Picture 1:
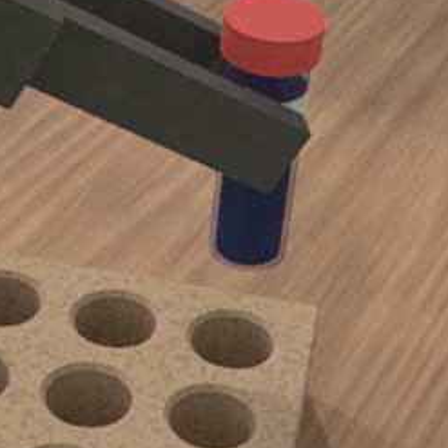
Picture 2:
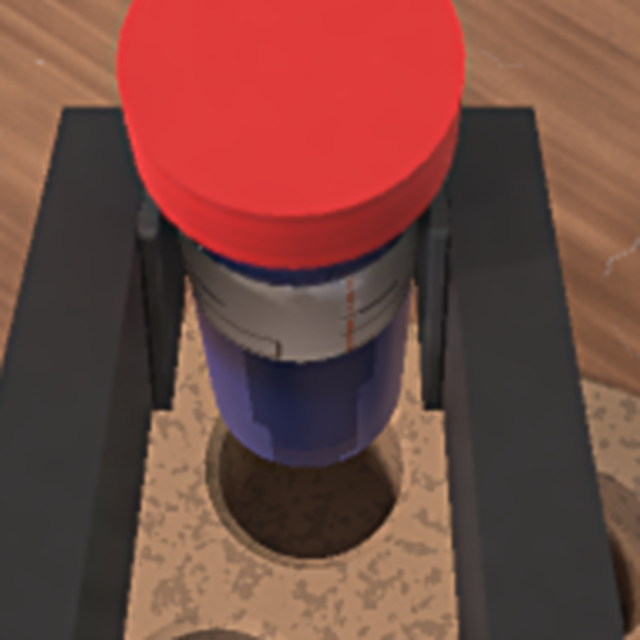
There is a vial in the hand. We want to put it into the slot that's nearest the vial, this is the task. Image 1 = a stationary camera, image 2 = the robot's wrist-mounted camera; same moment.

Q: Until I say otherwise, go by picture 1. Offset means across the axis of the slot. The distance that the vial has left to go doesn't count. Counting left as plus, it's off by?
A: -1 mm

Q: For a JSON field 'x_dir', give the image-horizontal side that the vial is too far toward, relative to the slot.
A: right

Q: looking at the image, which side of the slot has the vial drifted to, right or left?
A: right
